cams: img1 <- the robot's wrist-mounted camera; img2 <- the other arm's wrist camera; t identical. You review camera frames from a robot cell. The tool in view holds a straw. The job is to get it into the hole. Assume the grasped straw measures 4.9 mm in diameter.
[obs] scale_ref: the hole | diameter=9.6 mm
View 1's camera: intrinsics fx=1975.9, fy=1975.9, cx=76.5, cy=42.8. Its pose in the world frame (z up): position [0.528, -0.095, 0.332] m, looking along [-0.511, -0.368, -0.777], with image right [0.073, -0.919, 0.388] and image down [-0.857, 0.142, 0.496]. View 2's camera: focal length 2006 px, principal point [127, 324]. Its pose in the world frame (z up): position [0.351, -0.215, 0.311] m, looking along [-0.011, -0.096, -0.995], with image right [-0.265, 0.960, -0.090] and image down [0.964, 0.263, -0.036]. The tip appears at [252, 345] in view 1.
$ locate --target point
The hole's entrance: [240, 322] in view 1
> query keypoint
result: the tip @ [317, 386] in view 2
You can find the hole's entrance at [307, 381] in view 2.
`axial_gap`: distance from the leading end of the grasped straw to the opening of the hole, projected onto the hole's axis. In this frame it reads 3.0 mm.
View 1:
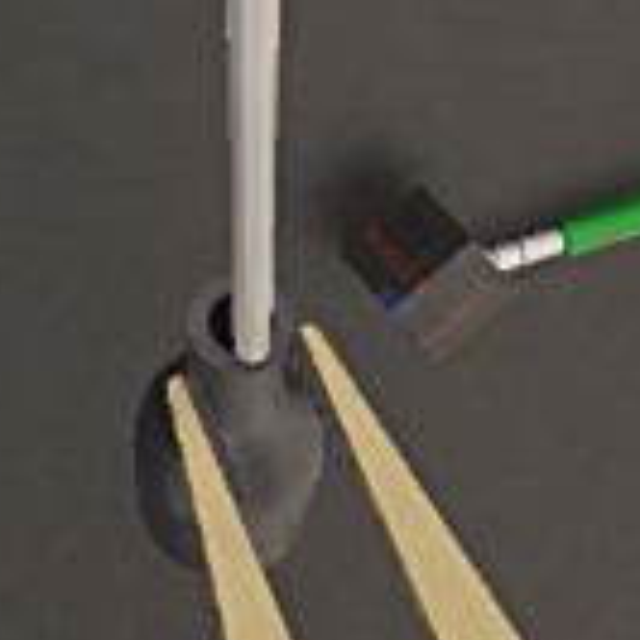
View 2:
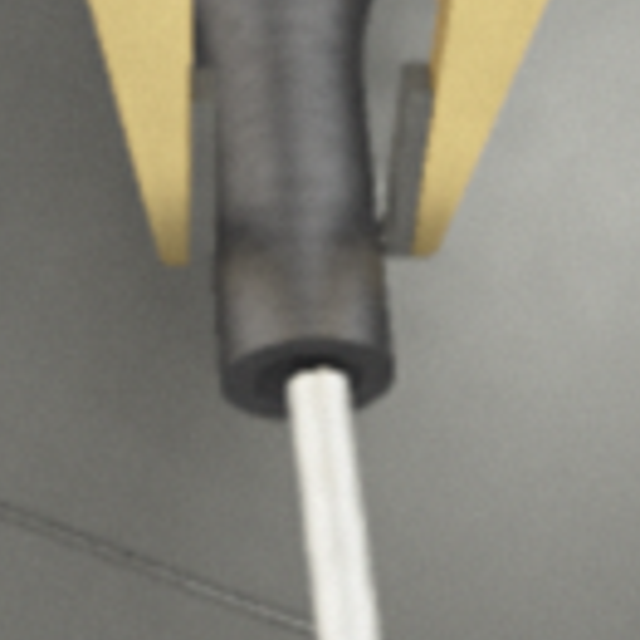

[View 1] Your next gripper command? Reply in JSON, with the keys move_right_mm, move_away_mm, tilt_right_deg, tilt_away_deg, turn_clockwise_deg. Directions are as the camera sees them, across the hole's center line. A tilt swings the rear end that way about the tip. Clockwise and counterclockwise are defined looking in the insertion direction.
{"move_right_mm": -2.1, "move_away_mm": 4.2, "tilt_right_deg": 2, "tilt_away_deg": 0, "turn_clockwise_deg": 0}
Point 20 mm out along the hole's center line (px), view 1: [245, 275]
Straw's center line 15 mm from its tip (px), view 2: [338, 556]
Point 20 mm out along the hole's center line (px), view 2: [326, 602]
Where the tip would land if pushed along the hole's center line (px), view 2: [314, 354]
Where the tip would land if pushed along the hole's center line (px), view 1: [251, 351]
